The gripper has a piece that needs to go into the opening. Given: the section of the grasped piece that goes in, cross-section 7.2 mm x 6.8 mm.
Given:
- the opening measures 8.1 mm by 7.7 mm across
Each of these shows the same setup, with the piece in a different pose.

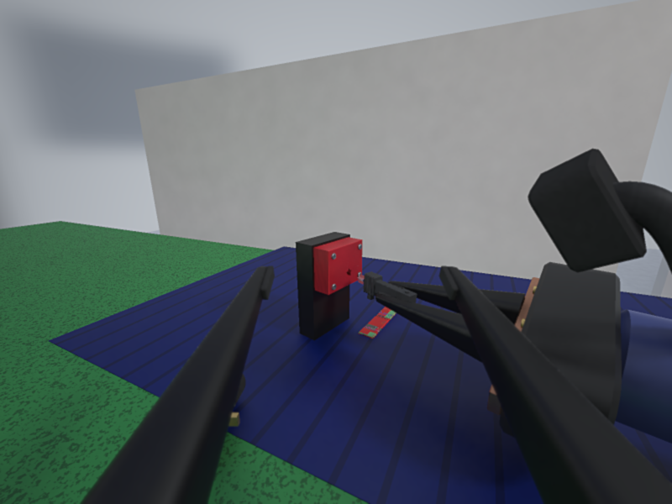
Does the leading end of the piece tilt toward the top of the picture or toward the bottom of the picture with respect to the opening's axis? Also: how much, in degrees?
up, 7°
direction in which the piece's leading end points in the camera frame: [-0.61, -0.24, 0.75]
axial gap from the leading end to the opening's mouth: 10.4 mm

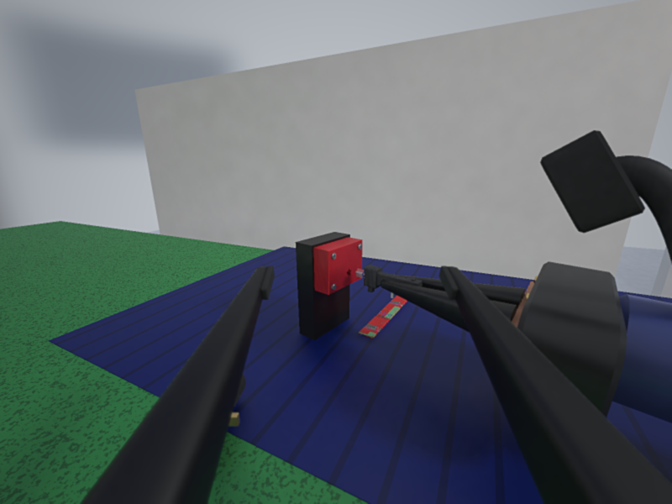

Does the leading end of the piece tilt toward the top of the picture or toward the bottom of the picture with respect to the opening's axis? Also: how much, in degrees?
0°
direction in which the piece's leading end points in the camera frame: [-0.78, -0.18, 0.60]
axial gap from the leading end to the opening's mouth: 8.6 mm

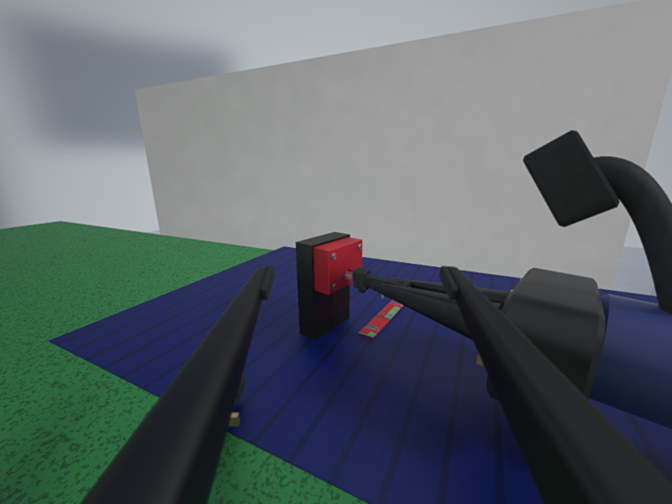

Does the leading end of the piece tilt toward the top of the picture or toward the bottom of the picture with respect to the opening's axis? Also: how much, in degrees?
down, 1°
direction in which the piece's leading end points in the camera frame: [-0.80, -0.16, 0.57]
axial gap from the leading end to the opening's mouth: 1.6 mm

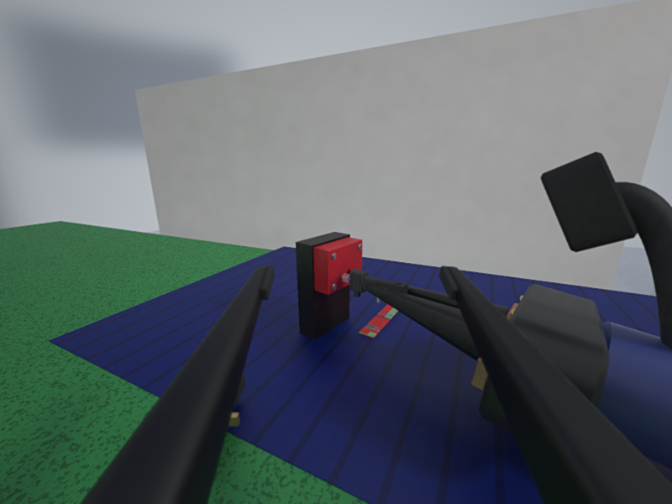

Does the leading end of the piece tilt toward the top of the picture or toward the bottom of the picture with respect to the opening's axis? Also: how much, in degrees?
down, 2°
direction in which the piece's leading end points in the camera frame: [-0.79, -0.15, 0.60]
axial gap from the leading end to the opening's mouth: 2.5 mm

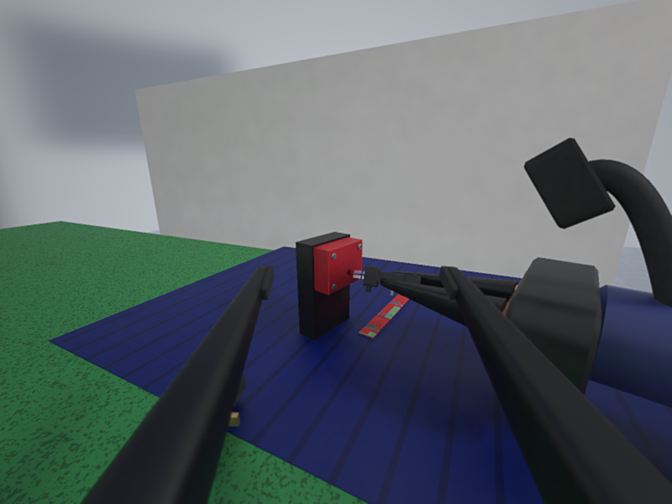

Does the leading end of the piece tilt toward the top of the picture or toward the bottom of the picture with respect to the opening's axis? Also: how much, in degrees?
down, 8°
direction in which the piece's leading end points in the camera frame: [-0.94, -0.10, 0.32]
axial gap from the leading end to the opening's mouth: 3.6 mm

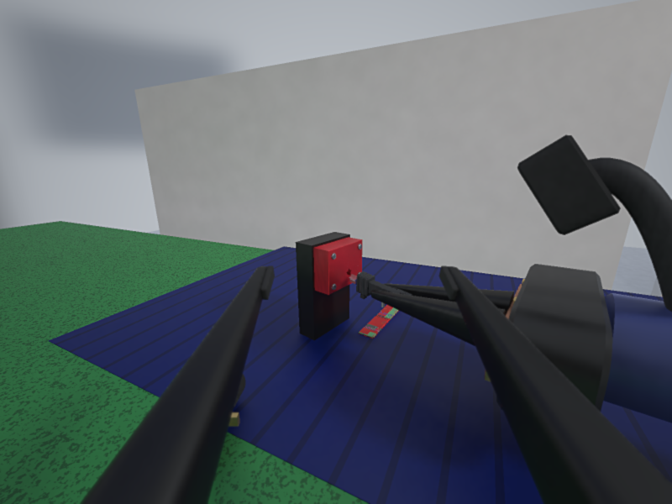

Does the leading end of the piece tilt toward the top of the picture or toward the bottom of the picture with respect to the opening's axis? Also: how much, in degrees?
up, 7°
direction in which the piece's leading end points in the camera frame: [-0.72, -0.28, 0.64]
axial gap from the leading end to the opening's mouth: 4.6 mm

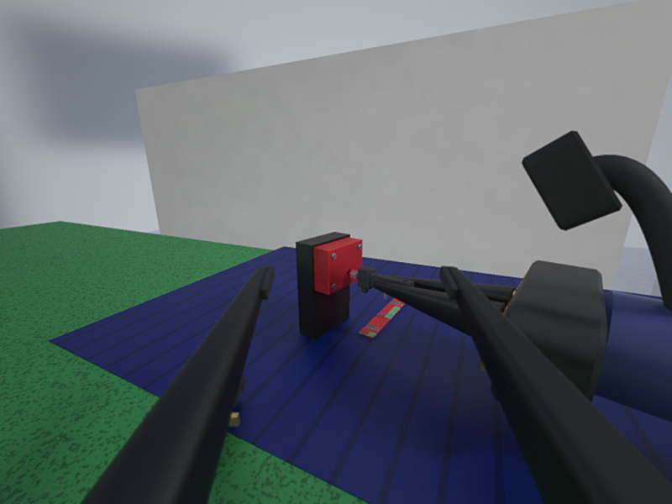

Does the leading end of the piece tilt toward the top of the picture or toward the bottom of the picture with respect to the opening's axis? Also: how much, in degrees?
0°
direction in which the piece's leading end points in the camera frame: [-0.77, -0.17, 0.61]
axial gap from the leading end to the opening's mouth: 2.9 mm
